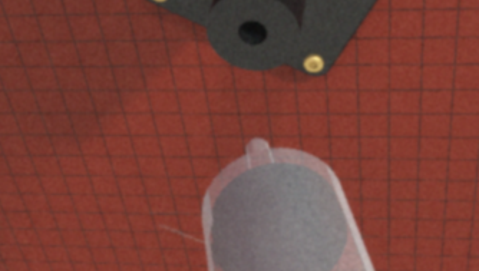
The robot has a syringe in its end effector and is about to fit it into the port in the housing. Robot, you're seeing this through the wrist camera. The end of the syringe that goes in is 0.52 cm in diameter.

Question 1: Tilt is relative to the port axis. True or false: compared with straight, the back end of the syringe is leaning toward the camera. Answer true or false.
true
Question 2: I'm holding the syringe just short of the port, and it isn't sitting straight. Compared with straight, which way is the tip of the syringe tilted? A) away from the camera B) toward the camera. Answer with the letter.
A
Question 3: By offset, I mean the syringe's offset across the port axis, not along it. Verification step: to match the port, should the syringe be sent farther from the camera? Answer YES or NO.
NO
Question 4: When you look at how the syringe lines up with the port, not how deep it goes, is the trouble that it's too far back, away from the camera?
Yes
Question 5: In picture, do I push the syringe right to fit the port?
No
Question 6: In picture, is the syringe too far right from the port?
Yes
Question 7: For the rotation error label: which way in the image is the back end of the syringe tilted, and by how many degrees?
Right, 12°
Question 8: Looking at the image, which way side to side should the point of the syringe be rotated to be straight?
Right
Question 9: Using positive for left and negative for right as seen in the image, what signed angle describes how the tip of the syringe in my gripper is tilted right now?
12°
